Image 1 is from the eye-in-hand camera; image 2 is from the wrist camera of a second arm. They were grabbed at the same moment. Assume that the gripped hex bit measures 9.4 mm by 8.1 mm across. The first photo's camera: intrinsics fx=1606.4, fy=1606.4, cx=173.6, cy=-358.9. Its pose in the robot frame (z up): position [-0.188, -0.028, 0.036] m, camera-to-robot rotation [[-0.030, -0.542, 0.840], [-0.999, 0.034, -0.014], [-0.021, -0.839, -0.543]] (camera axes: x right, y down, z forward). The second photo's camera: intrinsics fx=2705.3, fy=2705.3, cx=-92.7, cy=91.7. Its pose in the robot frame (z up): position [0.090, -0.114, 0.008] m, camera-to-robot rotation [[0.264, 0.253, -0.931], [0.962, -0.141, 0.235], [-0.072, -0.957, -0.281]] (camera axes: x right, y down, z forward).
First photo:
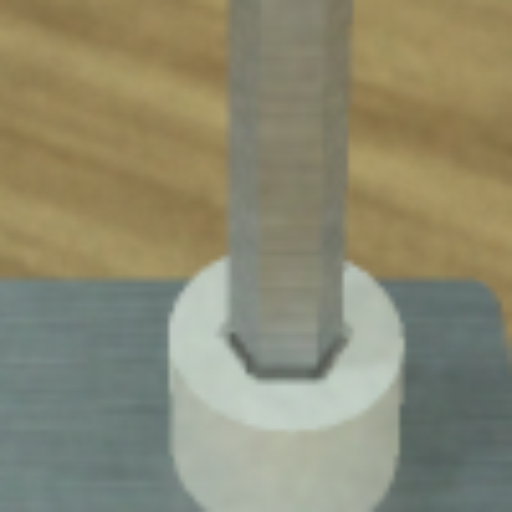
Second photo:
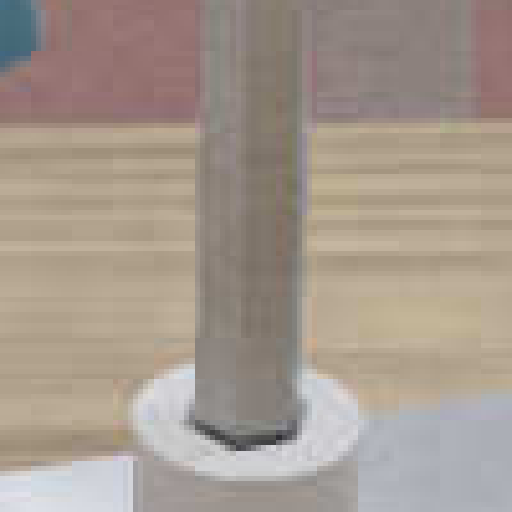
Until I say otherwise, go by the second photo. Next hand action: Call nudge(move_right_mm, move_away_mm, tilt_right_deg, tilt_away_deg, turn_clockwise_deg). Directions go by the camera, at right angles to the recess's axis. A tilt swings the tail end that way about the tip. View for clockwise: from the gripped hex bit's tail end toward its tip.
nudge(0.0, 0.0, 0, 0, 0)
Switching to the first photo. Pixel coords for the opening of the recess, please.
(285, 332)
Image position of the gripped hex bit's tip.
(285, 330)
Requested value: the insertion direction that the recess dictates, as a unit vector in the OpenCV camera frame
[0.02, 0.92, 0.40]
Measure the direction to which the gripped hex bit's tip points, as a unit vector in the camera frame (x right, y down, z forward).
[0.02, 0.92, 0.40]
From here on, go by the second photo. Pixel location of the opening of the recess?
(247, 415)
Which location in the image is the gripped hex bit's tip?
(247, 414)
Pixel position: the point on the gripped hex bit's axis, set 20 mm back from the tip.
(252, 204)
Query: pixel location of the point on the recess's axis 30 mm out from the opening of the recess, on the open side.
(254, 95)
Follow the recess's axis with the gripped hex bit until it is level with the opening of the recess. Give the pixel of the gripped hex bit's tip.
(247, 415)
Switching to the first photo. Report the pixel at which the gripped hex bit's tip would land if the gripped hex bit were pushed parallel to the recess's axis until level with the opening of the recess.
(285, 332)
